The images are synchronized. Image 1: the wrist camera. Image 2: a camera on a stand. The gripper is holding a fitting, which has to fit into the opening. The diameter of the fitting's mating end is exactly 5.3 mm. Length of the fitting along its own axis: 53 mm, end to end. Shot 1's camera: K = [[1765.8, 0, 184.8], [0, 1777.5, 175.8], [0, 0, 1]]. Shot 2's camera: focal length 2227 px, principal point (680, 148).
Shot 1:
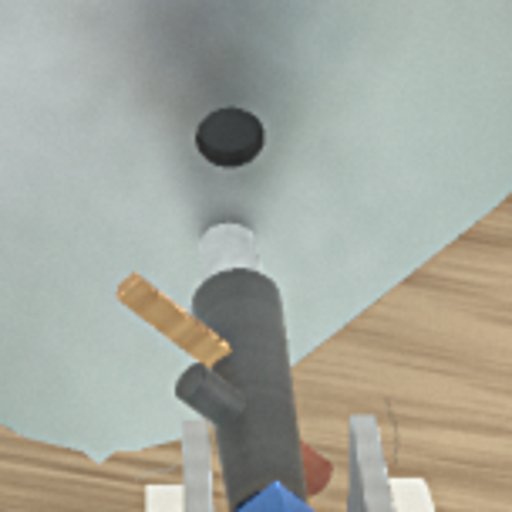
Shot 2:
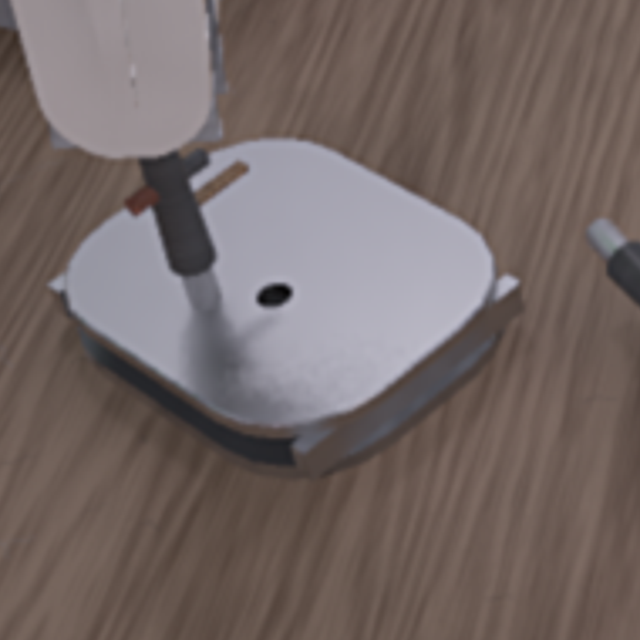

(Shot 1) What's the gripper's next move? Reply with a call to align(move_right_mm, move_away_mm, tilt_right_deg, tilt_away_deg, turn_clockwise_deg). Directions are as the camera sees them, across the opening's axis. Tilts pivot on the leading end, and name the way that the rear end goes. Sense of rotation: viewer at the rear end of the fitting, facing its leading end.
align(1.0, -10.7, -3, 0, 0)
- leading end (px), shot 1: (227, 246)
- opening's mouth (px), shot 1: (230, 137)
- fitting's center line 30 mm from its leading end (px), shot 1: (263, 472)
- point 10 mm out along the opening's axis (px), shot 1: (235, 200)
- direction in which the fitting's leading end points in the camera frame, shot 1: [-0.07, -0.53, 0.85]
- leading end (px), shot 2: (206, 299)
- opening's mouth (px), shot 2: (274, 295)
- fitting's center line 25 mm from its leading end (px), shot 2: (167, 184)
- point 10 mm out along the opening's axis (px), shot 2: (261, 248)
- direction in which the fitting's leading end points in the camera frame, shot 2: [0.09, 0.74, 0.66]
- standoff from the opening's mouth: 0.6 mm
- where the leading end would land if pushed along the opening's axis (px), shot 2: (206, 302)
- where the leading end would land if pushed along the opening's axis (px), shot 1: (227, 242)
